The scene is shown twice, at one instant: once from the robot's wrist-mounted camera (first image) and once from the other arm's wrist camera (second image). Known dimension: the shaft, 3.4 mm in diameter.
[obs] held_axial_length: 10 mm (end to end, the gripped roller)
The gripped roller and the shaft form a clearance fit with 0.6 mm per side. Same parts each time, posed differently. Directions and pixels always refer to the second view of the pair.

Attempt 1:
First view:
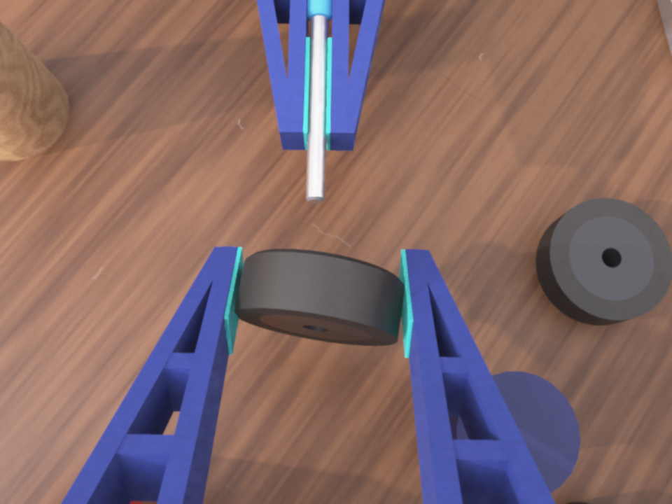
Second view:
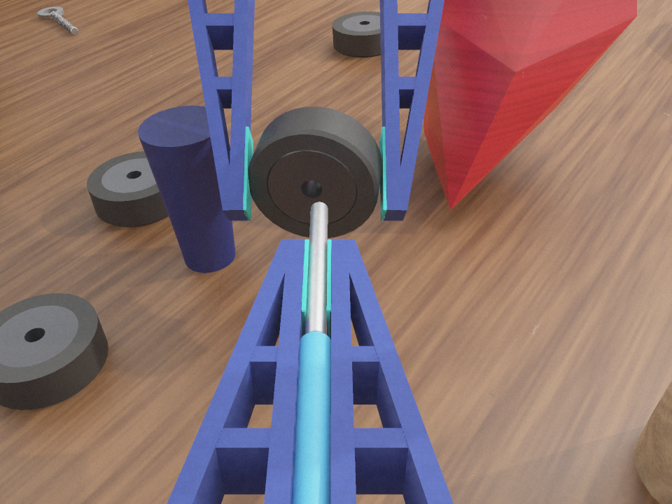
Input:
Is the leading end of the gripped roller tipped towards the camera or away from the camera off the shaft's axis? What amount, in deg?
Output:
2.9° away

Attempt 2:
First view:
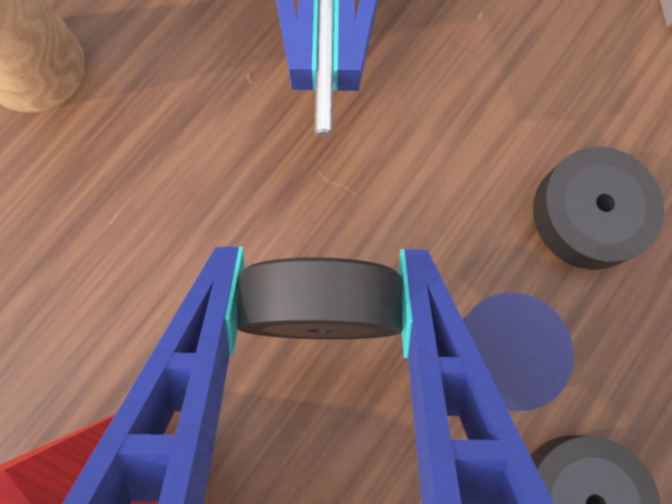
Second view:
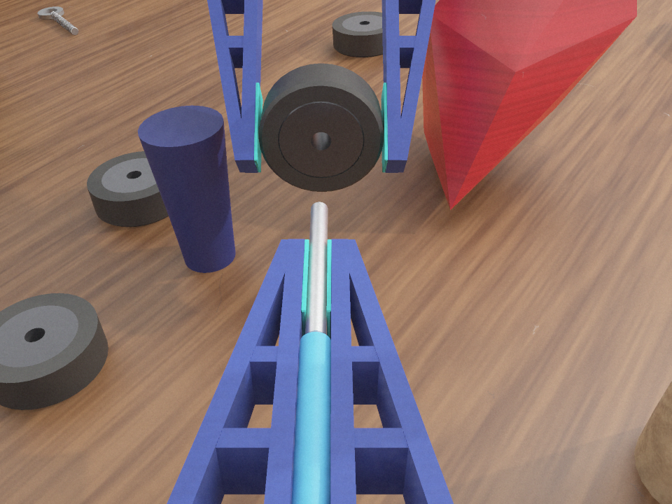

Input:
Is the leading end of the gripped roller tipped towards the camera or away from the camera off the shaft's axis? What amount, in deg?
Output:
0.0°

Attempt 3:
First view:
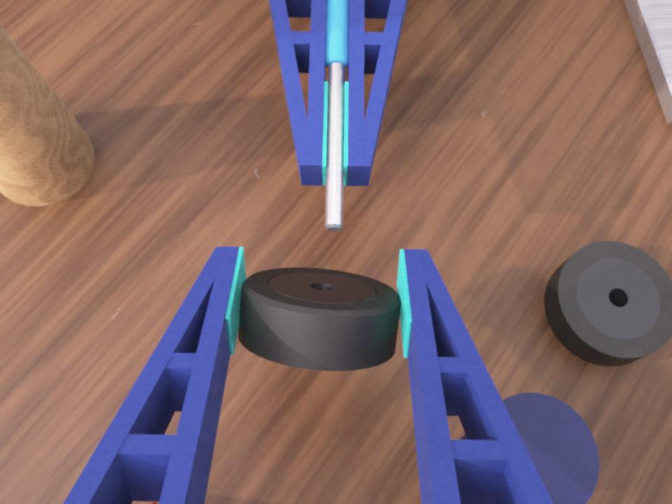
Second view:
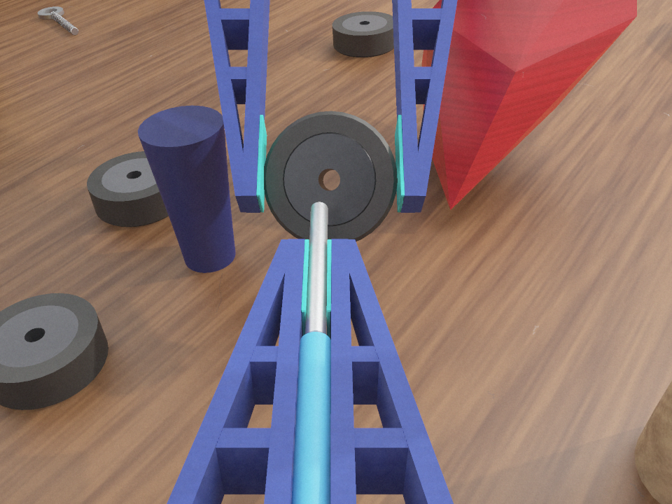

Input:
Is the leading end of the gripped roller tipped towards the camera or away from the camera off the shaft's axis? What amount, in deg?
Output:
33.2° towards

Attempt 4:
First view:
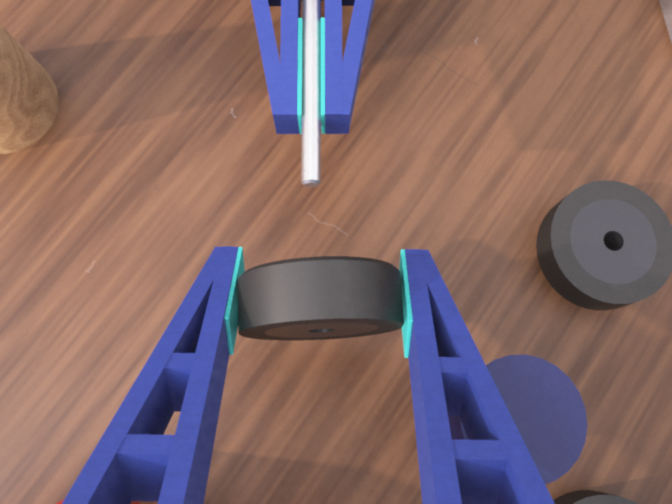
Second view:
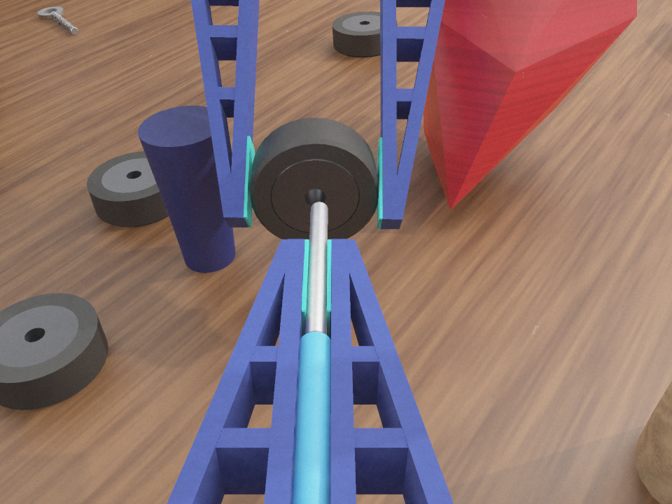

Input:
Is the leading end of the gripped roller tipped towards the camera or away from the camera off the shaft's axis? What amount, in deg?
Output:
0.1° away
